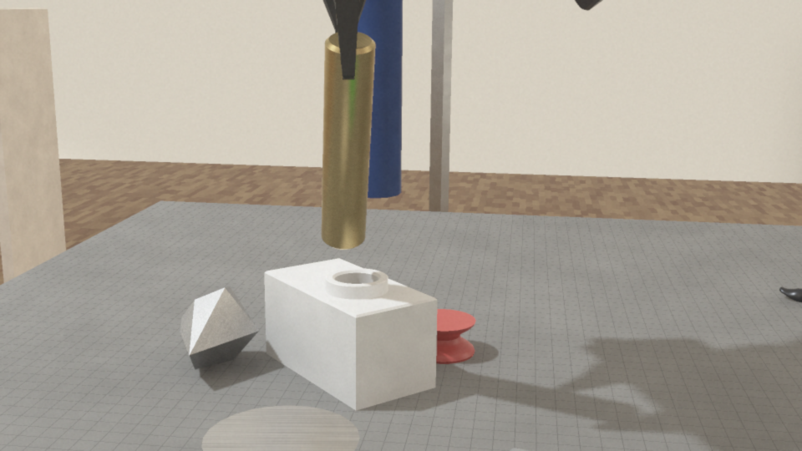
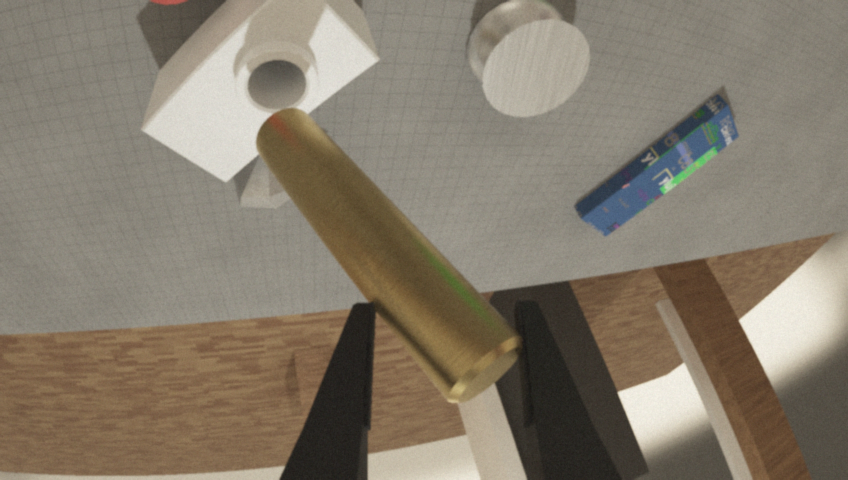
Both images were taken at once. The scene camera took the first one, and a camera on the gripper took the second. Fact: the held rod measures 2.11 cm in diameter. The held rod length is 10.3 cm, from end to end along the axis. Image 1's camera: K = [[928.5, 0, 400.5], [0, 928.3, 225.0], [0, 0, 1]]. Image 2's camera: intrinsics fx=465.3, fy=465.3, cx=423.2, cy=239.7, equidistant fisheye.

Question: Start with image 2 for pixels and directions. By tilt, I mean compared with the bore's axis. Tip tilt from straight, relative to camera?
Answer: 6° away from the camera.
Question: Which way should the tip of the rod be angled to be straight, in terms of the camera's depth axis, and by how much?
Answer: Toward the camera, 6°
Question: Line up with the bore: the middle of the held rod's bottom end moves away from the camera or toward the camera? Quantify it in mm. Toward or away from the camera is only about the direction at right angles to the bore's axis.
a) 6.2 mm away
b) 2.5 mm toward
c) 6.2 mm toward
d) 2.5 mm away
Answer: c
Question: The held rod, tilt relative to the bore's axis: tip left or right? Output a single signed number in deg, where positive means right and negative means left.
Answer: -22
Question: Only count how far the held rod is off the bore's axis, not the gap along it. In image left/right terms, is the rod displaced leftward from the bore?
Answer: No
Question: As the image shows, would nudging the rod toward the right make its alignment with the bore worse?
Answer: Yes
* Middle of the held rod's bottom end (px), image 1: (343, 238)
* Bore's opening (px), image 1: (356, 276)
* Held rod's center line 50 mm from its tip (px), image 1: (346, 148)
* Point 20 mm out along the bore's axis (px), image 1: (356, 236)
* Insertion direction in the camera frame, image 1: [-0.01, 0.97, 0.23]
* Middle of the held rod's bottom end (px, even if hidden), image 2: (283, 133)
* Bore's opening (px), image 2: (277, 87)
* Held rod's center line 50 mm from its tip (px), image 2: (359, 225)
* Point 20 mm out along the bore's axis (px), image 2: (277, 120)
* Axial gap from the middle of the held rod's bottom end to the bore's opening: 19.3 mm
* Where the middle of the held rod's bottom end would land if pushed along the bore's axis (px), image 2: (281, 100)
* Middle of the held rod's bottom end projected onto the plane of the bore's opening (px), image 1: (343, 277)
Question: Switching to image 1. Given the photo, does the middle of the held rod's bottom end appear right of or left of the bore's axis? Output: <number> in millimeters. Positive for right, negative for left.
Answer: -6.4
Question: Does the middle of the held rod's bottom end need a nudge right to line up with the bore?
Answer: Yes
